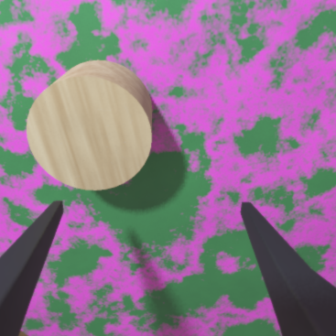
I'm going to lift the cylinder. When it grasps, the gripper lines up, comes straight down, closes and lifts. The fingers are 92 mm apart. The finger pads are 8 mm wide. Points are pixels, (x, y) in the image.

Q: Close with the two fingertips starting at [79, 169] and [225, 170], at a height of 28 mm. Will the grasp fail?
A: Yes
